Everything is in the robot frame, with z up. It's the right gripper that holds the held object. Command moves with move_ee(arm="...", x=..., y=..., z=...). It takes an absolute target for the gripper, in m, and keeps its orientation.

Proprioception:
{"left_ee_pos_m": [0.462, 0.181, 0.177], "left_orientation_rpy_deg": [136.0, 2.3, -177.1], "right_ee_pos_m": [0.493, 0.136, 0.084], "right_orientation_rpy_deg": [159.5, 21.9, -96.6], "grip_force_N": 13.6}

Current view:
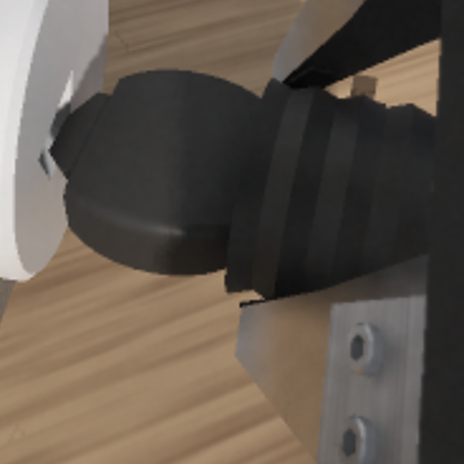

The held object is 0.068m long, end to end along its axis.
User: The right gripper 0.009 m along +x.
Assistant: move_ee(arm="right", x=0.502, y=0.136, z=0.084)
